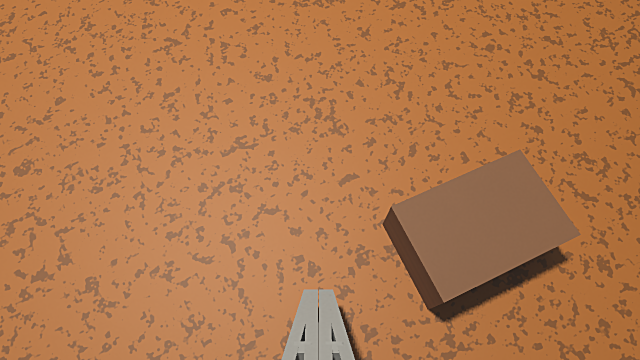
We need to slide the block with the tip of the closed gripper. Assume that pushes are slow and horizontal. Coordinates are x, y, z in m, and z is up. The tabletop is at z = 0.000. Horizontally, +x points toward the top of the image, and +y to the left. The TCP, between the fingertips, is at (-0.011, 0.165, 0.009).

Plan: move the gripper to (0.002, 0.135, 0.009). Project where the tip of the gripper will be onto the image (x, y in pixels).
(421, 254)

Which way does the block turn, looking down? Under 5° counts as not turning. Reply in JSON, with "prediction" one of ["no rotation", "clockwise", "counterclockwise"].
{"prediction": "no rotation"}
